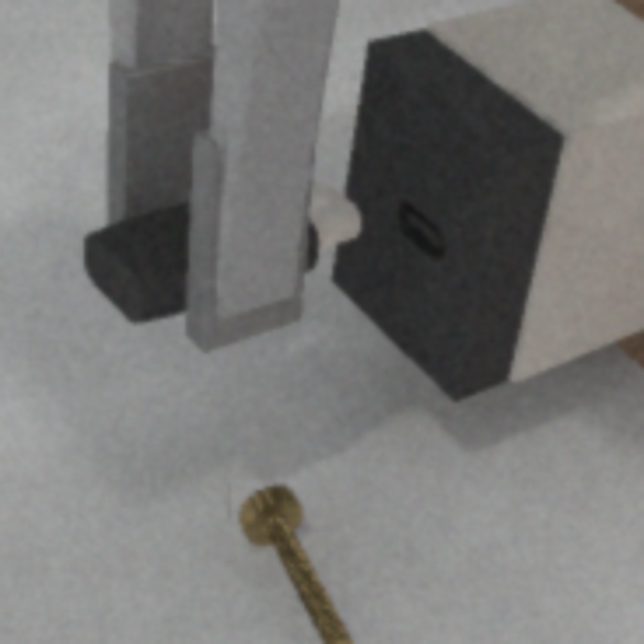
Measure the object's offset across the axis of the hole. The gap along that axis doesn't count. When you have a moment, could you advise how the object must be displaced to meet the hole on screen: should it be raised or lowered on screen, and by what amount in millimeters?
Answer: Lowered, 7.5 mm
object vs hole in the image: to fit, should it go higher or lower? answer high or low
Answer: low
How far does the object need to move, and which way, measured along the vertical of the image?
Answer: 7.5 mm toward the bottom
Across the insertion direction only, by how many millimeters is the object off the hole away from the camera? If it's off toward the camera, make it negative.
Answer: +7.1 mm
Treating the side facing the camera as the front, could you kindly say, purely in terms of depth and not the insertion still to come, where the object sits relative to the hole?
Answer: Behind it
